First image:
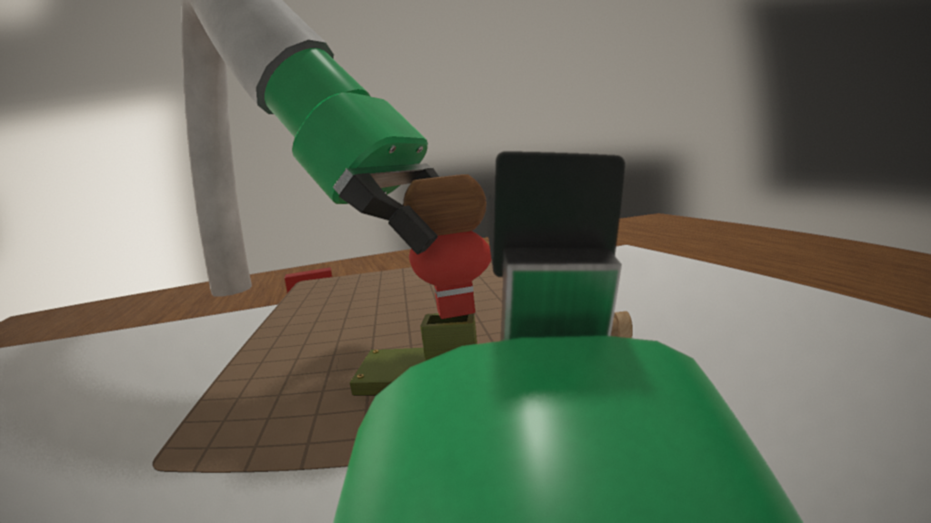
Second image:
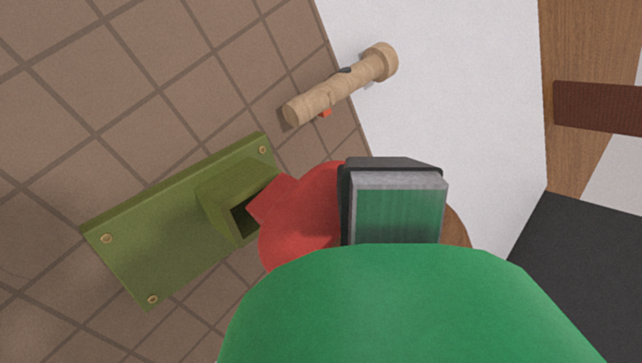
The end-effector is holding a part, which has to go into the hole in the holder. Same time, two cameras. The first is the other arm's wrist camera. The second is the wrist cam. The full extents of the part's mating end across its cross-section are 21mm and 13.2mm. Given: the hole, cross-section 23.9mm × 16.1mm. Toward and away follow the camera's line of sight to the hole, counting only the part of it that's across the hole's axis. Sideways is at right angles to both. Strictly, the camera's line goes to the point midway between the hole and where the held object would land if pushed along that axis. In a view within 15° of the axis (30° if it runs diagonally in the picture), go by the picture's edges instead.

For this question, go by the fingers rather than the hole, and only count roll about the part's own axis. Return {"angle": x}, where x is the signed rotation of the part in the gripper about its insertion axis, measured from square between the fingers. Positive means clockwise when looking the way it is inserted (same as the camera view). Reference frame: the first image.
{"angle": -31}
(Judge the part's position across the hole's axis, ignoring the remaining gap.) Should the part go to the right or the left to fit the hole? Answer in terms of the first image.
It should go to the left.
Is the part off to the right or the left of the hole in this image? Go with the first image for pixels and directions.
The right
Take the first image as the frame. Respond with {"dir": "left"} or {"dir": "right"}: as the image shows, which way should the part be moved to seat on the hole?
{"dir": "left"}
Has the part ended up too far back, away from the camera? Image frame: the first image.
Yes
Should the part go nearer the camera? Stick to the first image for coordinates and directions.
Yes
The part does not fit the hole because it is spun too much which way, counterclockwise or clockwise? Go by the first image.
counterclockwise
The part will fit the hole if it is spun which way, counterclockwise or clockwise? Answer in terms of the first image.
clockwise
